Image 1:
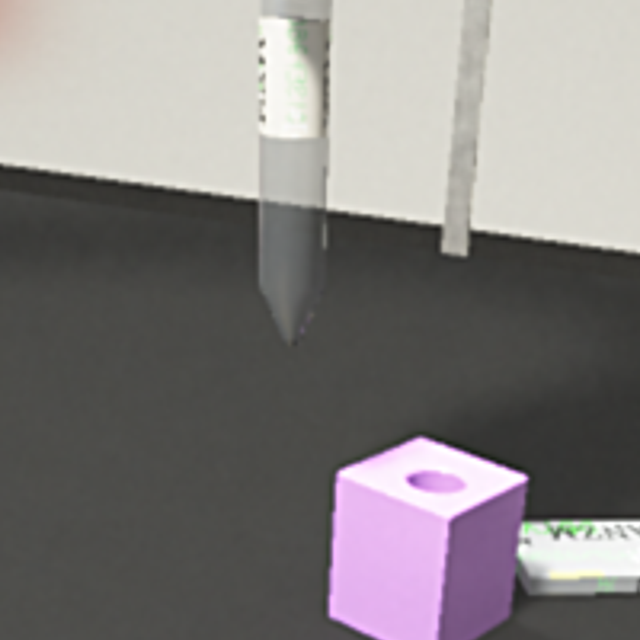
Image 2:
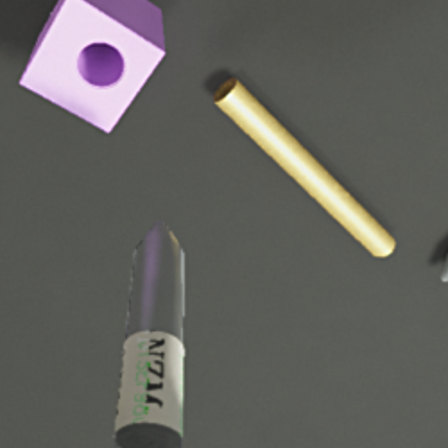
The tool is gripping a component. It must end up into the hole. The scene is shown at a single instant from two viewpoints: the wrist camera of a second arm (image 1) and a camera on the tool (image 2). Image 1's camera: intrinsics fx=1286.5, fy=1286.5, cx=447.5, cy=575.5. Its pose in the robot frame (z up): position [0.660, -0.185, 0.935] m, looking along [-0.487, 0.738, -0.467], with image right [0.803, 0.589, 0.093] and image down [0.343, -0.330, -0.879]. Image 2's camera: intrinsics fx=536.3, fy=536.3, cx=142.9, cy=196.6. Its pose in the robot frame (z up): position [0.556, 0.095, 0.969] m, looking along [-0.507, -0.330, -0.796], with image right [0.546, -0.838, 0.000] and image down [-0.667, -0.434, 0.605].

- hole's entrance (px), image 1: [436, 480]
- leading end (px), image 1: [291, 342]
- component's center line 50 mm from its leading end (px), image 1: [294, 113]
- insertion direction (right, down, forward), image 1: [-0.09, 0.88, 0.47]
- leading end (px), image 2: [160, 224]
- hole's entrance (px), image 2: [100, 65]
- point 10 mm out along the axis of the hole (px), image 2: [98, 78]
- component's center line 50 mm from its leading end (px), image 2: [152, 363]
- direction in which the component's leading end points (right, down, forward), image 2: [0.06, -0.63, 0.77]
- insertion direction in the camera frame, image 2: [0.00, -0.61, 0.80]
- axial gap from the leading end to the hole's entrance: 38.9 mm
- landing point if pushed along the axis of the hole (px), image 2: [157, 157]
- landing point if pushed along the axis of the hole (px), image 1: [285, 496]

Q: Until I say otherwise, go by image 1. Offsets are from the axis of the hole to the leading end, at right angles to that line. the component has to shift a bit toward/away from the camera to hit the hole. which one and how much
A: away, 16.4 mm

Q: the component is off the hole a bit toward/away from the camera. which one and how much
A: toward, 16.4 mm

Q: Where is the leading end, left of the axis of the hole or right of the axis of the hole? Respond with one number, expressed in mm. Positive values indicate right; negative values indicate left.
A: -37.5

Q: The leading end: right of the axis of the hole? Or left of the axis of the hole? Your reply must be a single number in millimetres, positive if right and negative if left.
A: -37.5

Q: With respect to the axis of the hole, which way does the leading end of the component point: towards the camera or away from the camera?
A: towards

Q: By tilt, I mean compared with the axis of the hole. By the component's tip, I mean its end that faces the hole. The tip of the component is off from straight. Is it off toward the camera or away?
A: toward

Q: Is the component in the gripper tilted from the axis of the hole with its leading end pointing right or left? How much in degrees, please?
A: right, 2°

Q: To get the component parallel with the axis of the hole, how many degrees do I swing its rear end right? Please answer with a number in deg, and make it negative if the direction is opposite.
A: 2

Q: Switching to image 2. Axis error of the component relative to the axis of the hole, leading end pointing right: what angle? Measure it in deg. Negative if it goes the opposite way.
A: 3

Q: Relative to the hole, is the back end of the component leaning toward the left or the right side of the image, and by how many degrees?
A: Toward the left side, 3 degrees

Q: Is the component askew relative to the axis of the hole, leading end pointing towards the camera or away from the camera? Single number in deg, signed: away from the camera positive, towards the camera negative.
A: -2

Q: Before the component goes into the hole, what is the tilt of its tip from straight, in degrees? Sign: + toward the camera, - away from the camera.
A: +2°
